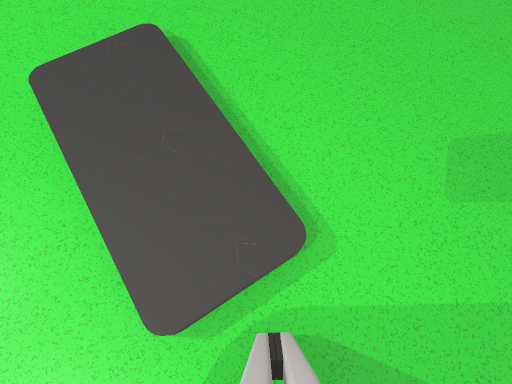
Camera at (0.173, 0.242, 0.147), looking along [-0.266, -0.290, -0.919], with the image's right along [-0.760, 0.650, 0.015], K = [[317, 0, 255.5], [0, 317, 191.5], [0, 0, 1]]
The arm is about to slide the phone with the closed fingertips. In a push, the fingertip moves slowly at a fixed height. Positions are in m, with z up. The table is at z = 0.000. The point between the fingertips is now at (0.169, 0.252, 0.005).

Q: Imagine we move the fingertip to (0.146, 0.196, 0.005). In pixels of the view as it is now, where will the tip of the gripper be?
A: (231, 208)

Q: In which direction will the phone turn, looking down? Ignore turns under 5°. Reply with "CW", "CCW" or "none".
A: CCW
